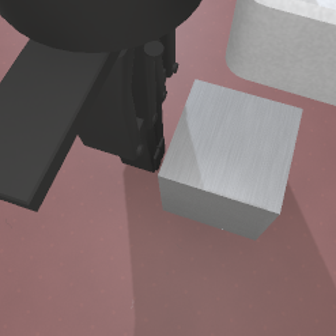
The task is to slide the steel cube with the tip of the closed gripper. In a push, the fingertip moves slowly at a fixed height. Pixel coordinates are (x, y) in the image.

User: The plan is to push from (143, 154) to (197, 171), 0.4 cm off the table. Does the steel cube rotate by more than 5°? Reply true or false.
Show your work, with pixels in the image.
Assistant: In the image, it goes mostly right.
The center of mass is at (226, 163). Projected to the push's height, it's at (222, 178).
The push's line passes through the center of mass.
Pushing right, through the center of mass, slides it with almost no turn.
Answer: false
